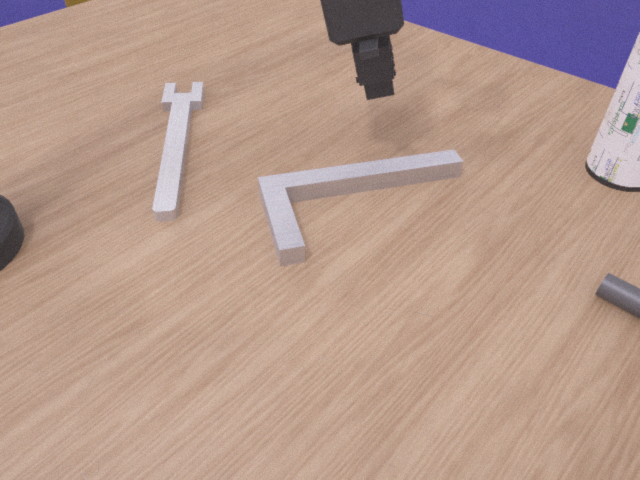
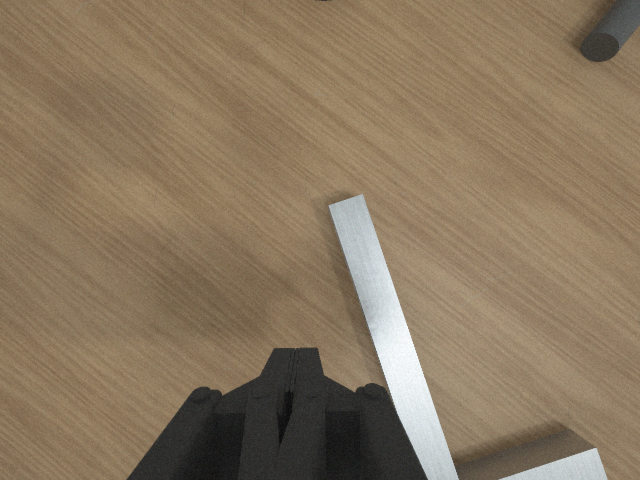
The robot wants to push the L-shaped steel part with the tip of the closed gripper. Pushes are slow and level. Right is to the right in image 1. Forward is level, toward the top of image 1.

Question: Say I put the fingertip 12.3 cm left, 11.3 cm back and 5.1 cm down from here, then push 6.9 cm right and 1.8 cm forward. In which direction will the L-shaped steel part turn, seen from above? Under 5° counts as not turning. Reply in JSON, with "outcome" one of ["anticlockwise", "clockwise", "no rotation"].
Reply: {"outcome": "anticlockwise"}
